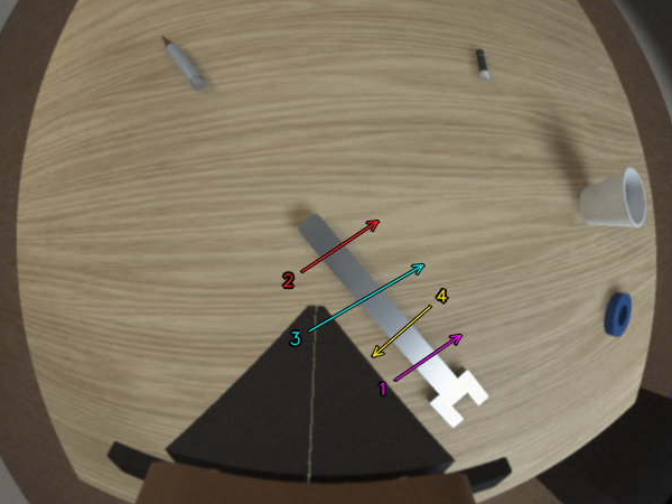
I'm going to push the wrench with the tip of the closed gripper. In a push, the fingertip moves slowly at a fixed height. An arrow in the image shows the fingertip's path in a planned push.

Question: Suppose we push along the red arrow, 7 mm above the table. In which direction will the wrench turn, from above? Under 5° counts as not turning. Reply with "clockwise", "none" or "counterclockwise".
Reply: clockwise
